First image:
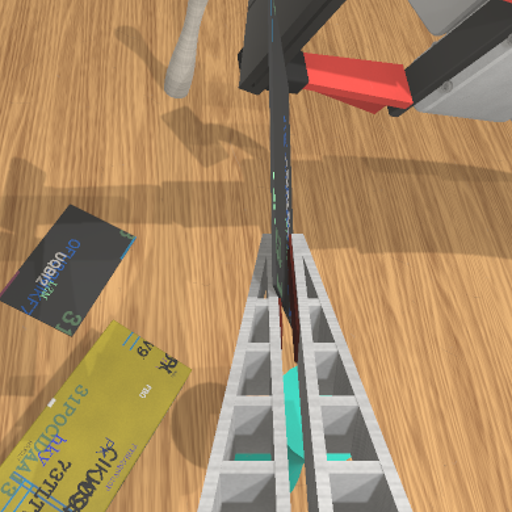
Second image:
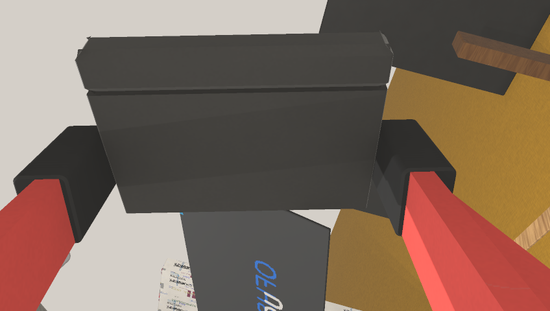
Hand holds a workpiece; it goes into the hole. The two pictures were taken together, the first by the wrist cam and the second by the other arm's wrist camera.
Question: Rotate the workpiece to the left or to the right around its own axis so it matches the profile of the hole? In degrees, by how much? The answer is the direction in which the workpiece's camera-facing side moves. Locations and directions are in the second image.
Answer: right, 35 degrees

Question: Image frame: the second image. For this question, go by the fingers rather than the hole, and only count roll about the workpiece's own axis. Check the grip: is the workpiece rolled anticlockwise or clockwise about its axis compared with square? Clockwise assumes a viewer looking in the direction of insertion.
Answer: anticlockwise

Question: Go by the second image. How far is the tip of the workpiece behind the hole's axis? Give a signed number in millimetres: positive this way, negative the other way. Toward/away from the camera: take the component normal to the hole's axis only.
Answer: 5.1

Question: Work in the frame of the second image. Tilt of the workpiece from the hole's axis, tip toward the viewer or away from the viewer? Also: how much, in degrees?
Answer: away, 6 degrees

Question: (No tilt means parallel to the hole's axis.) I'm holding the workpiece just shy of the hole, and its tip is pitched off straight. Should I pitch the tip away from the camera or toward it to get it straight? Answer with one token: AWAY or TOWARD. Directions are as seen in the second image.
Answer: TOWARD

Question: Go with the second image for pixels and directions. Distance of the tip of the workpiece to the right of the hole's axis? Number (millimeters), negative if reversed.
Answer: -1.0

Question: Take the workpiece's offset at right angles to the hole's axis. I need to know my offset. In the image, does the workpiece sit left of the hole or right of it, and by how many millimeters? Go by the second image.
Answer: Left of it, 1.0 mm
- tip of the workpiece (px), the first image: [279, 39]
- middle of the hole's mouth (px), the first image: [291, 43]
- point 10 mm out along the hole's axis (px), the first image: [289, 68]
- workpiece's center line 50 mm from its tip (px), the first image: [283, 184]
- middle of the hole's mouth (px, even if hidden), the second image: [246, 199]
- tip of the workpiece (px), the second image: [242, 190]
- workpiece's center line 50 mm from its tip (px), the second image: [250, 305]
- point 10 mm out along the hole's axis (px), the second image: [248, 224]
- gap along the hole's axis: 1.7 mm
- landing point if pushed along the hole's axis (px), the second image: [241, 185]
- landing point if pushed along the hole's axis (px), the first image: [279, 35]

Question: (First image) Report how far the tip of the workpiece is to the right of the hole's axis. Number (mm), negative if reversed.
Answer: -3.8
